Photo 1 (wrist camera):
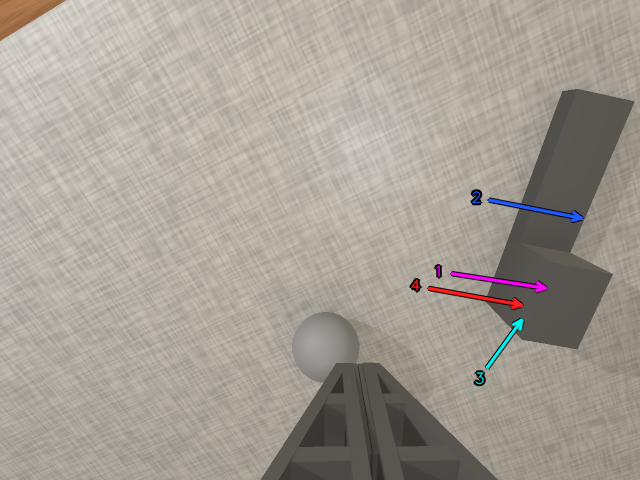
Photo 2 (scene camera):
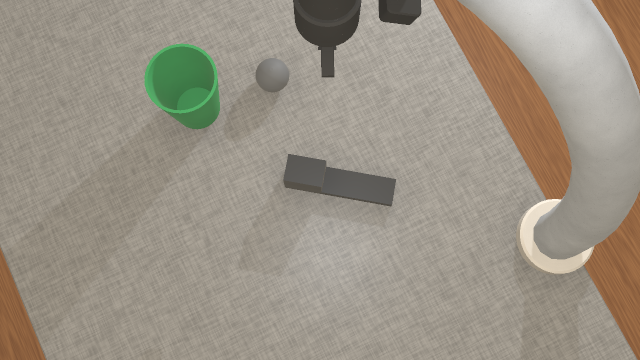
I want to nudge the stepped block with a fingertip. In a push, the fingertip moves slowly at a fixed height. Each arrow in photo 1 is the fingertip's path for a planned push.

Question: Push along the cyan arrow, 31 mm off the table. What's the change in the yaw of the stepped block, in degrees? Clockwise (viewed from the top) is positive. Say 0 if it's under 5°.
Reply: 0
